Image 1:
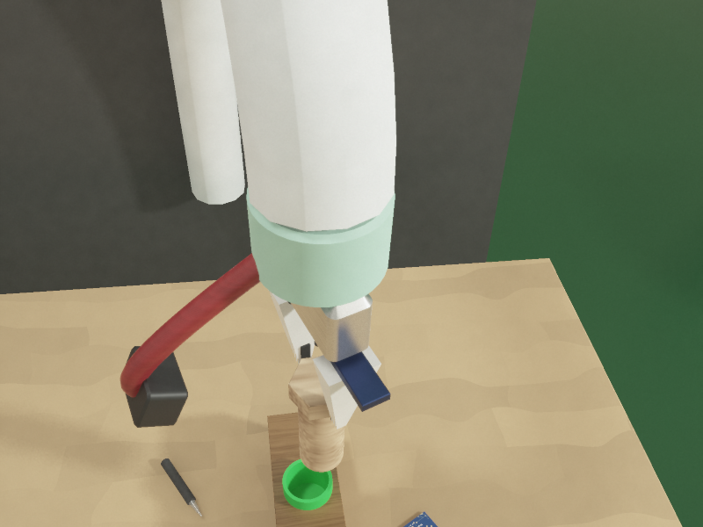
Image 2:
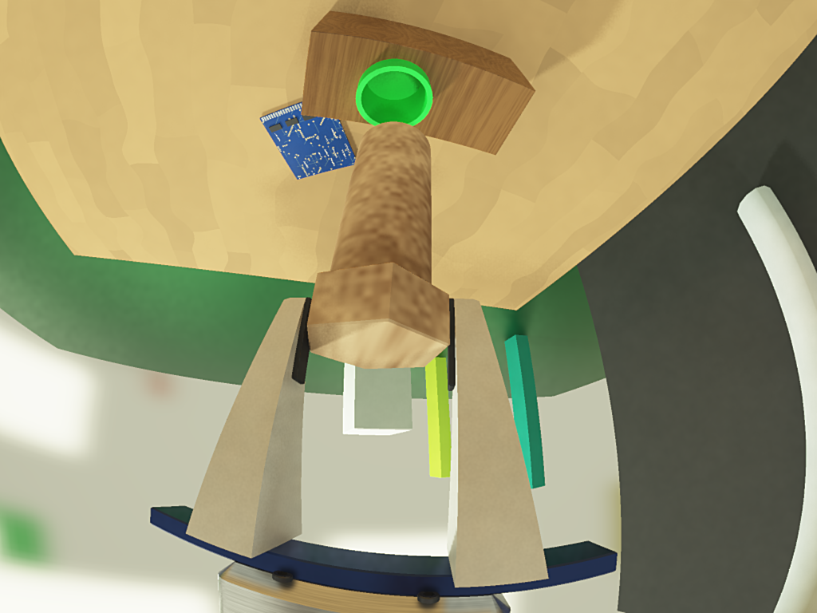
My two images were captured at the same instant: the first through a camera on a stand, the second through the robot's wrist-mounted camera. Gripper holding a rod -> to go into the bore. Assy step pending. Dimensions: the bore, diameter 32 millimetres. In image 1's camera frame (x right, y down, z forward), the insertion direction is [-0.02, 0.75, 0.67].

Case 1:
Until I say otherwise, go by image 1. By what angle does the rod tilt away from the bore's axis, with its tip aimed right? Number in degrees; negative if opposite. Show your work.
Tip at (321, 451)
50 mm back along its center line: (321, 414)
If it were straight, that would be at (320, 409)
The difference has a component of 1.0 px right
At about 1.49 px/mm, that's 1.0 / 1.49 = 0.7 mm
Its tail end leans asin(0.7 / 50) = 1° that way, so its tip points left
Answer: -1
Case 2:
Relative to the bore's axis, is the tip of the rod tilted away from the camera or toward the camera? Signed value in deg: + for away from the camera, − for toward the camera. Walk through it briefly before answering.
If it were straight, the rod would be seen about 33° from end-on
It's seen about 29° from end-on
Its tail end leans 33 - 29 = 4° toward the camera, so its tip points away from the camera
Answer: 4
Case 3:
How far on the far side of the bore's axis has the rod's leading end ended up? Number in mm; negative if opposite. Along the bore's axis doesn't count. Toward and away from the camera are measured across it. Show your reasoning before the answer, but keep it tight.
Image 1: tip at (321, 451), bore at (307, 479)
Image 2: tip at (394, 151), bore at (394, 99)
Let g be the gap along the axis, d the offset away from image 1's camera, and s the offset to the right in image 1
s ≈ 11.0 mm
In image 1 it looks 18.6 mm out along the axis: 0.52 g + 0.86 d - 0.02 s = 18.6
In image 2 it looks 0.5 mm across the axis (right is positive): 0.95 d - 0.33 s = 0.5
Solving: g = 29.0 mm, d = 4.3 mm
Answer: 4.3
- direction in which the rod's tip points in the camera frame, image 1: [-0.03, 0.70, 0.71]
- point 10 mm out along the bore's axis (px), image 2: (394, 108)
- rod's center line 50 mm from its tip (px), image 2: (384, 237)
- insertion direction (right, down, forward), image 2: [-0.03, -0.90, 0.44]
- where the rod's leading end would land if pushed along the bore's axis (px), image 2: (394, 119)
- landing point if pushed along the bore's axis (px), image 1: (322, 473)
